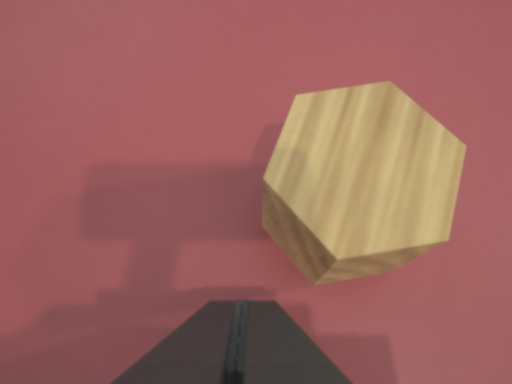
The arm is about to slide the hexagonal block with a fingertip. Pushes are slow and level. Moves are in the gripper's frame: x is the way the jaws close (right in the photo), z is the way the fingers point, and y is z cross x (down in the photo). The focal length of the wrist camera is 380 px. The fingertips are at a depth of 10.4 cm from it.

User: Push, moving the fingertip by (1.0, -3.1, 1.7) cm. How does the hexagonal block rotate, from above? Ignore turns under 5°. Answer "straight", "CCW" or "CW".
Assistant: CW
